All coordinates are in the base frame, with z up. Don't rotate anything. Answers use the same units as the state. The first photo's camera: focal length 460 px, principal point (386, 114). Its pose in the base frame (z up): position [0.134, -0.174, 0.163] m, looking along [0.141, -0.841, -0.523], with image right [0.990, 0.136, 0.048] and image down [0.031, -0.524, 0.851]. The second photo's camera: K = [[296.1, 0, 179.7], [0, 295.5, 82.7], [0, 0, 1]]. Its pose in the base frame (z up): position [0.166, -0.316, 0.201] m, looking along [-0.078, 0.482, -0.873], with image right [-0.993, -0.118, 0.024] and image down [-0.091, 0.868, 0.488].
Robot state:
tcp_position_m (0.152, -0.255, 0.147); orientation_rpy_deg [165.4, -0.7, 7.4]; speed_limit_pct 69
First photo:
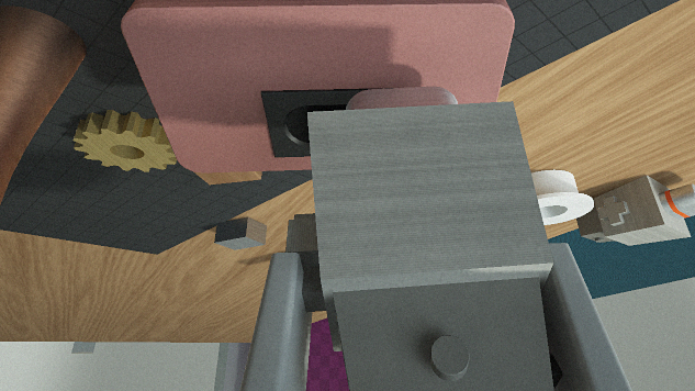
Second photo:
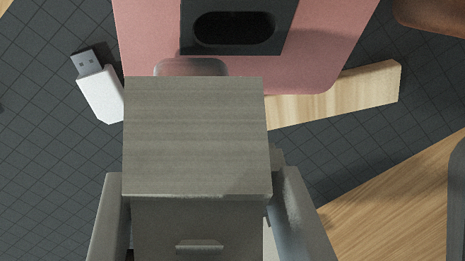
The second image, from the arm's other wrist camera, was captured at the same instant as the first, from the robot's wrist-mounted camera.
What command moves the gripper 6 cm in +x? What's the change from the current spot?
(0.060, 0.000, 0.000)
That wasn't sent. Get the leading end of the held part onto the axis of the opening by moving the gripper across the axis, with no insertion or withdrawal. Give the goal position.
(0.138, -0.269, 0.151)
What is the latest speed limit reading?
69%
